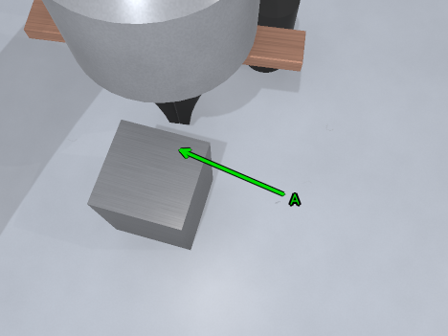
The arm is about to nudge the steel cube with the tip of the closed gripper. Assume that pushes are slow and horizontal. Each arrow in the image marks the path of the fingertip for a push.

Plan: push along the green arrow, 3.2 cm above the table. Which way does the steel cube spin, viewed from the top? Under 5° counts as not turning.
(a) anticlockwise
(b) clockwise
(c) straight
a
